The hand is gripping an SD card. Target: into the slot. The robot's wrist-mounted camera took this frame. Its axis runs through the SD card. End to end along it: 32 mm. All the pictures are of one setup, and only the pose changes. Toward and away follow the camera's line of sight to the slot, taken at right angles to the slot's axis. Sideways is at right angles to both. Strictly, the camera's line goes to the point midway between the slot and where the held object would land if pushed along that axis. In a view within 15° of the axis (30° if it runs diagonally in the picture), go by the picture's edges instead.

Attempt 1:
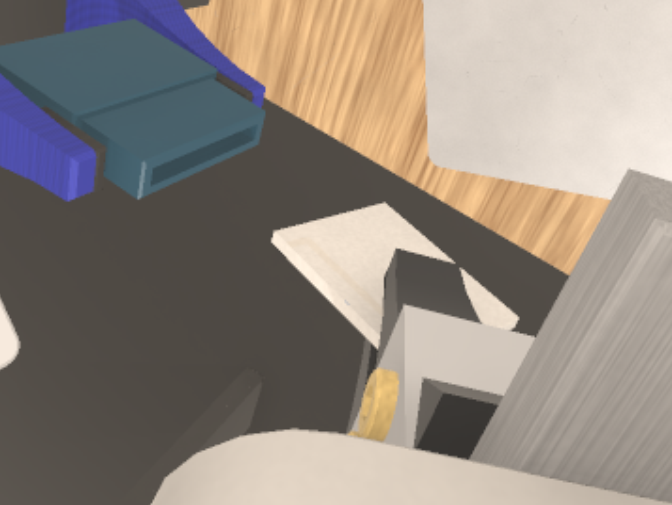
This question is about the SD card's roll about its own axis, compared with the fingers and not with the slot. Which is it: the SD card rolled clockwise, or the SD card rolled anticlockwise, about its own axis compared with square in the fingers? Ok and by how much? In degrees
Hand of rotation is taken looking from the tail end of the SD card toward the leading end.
0°
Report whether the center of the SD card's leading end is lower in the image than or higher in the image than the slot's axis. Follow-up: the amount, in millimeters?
2 mm higher
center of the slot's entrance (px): (208, 152)
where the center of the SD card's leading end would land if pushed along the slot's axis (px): (209, 142)
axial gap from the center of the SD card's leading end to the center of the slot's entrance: 27 mm

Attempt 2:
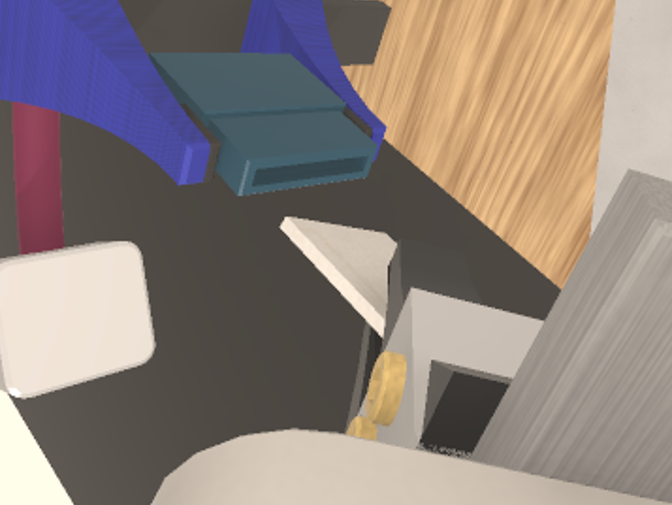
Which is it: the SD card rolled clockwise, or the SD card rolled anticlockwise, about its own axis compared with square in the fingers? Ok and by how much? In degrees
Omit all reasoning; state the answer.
18° clockwise
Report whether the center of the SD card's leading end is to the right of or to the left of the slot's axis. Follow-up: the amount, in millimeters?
4 mm left
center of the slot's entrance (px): (313, 170)
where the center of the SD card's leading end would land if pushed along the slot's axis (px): (282, 173)
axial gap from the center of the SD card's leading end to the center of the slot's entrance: 17 mm

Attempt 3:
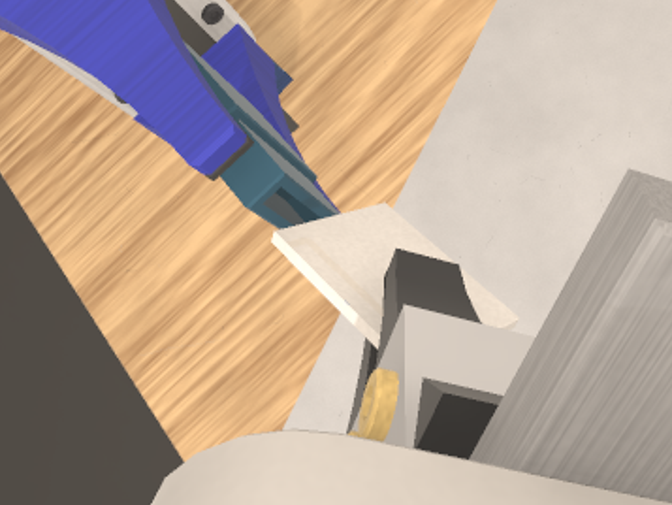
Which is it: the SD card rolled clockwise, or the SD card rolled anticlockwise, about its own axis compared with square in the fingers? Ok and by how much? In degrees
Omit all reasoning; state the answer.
0°
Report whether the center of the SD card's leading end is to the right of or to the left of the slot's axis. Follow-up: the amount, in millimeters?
3 mm right
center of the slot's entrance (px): (306, 220)
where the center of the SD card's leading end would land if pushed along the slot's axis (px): (320, 207)
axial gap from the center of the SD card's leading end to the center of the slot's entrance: 3 mm

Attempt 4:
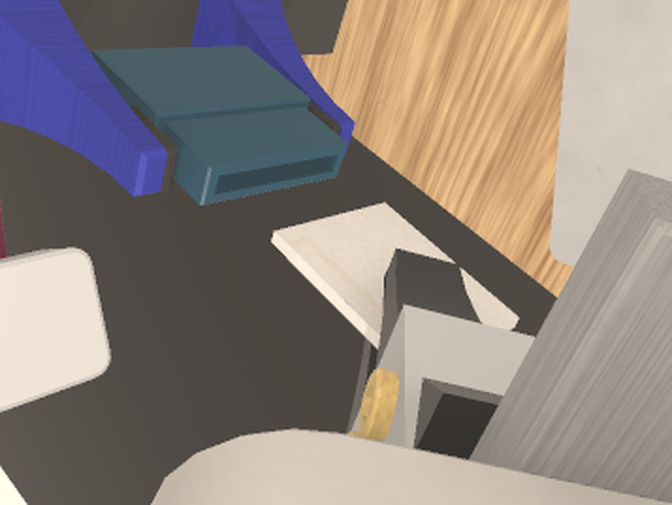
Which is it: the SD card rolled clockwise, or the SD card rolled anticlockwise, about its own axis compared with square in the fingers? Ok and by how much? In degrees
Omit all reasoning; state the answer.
0°
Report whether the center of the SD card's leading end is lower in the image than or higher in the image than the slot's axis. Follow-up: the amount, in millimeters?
0 mm
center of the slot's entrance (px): (280, 173)
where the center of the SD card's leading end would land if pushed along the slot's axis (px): (280, 173)
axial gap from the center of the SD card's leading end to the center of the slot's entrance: 14 mm
